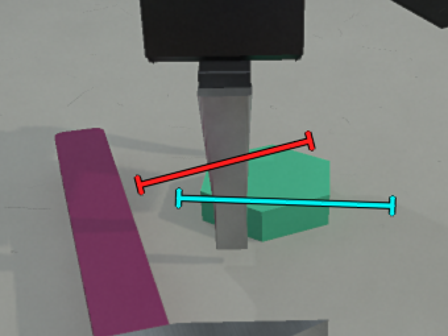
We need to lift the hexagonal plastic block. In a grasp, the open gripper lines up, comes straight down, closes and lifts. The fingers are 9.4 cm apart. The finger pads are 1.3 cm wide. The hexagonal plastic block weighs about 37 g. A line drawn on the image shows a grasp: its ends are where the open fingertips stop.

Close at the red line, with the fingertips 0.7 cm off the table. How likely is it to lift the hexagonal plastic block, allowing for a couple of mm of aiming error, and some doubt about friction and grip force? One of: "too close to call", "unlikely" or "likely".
unlikely
